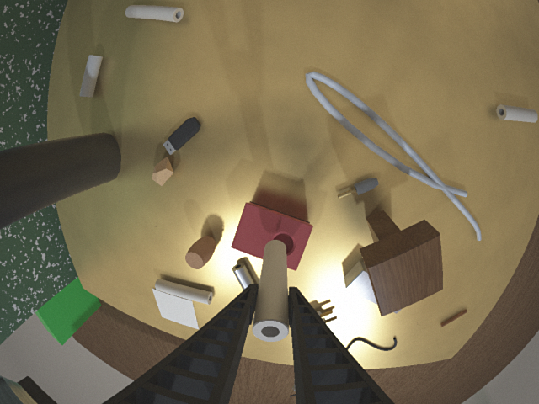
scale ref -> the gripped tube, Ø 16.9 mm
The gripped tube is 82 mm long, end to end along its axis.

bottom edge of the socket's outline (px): (282, 254)

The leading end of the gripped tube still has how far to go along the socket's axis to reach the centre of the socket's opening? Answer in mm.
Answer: Unclear from nearly end-on: probably 8 to 27 mm. A look from the side would settle it.
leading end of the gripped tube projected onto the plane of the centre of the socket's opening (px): (275, 246)

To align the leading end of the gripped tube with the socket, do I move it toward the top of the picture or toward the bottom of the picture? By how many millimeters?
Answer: up, 2.1 mm

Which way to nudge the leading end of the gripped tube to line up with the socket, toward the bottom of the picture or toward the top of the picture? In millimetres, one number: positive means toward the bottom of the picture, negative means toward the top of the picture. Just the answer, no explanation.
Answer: -2.1
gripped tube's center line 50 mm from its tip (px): (273, 289)

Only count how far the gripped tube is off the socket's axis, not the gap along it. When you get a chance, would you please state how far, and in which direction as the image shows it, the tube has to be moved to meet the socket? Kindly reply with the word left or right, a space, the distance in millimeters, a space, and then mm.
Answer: right 5.9 mm

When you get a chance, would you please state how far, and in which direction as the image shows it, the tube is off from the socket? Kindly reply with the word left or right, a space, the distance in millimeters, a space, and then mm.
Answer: left 5.9 mm

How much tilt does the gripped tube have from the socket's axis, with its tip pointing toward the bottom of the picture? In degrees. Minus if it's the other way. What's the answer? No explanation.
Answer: -16

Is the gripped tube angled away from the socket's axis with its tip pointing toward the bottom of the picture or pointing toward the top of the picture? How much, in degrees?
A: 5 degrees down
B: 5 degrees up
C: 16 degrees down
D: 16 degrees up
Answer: D
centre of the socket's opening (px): (282, 244)
